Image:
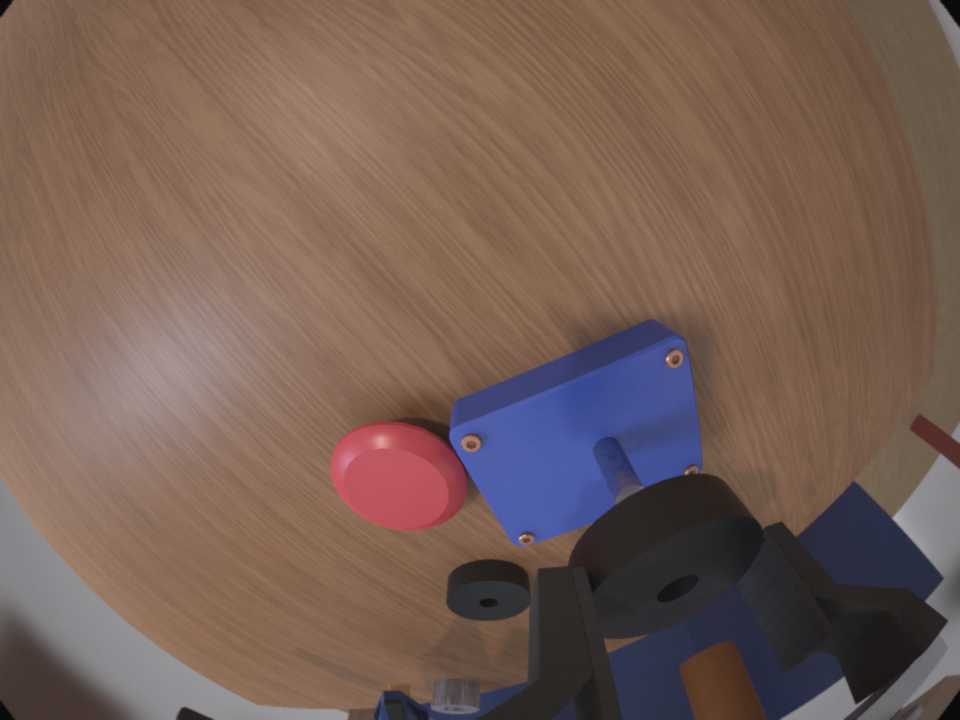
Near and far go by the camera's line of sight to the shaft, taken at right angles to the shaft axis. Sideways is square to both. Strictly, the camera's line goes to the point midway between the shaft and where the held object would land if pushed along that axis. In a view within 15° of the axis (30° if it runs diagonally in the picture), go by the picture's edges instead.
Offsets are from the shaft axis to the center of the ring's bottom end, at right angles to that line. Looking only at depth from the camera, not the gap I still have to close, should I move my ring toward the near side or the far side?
Toward the far side.
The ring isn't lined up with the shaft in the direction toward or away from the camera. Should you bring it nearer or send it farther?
Farther
